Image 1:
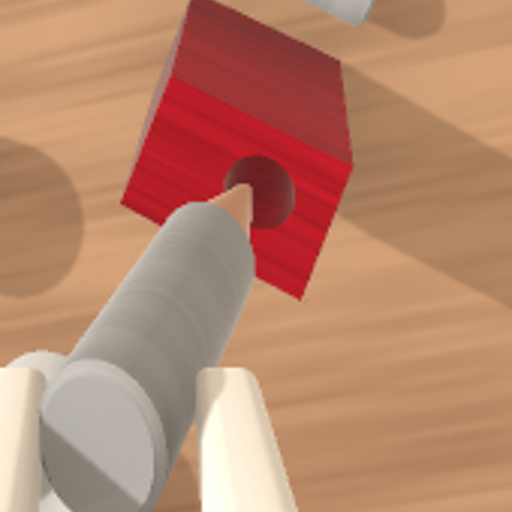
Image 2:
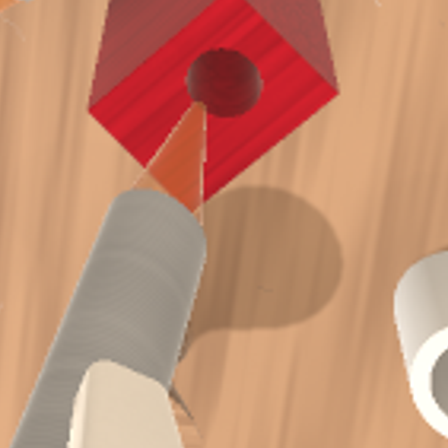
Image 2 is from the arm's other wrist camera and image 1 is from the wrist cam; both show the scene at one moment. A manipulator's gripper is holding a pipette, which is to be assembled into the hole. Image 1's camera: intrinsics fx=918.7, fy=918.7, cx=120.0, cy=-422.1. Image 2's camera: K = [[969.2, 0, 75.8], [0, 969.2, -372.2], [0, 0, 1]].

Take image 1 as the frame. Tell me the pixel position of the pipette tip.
(245, 190)

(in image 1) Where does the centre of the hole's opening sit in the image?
(259, 192)

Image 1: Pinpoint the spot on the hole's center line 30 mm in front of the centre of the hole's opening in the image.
(253, 316)

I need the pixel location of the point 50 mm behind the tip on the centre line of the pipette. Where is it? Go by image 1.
(153, 350)

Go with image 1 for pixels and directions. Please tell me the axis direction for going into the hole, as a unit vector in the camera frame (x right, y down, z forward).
[0.18, 0.07, 0.98]

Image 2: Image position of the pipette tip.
(199, 107)

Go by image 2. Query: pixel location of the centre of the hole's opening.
(223, 83)

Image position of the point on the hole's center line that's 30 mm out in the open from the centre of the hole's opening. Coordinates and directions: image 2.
(226, 216)

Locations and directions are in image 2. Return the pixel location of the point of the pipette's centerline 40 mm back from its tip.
(123, 328)

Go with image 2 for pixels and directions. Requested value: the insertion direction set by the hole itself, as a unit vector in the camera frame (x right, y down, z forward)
[0.14, -0.13, 0.98]

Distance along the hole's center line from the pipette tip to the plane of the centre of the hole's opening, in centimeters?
0.60 cm

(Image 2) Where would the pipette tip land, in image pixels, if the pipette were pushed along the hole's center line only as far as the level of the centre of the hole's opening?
(199, 85)

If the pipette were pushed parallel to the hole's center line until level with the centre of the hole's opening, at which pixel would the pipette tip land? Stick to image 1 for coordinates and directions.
(246, 171)

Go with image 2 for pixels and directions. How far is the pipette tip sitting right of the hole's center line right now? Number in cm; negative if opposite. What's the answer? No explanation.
-0.39

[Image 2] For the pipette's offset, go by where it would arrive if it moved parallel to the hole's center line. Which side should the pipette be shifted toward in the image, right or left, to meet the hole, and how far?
Right, 3.9 mm

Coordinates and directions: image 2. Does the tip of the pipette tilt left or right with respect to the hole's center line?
right

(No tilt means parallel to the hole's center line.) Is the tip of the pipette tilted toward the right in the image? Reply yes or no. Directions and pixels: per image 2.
yes

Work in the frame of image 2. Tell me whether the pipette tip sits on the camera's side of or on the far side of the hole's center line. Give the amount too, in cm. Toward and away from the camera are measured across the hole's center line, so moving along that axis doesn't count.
far side, 0.07 cm

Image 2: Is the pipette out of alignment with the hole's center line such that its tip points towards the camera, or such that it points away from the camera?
towards

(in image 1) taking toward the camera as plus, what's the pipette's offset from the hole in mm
+3.1 mm
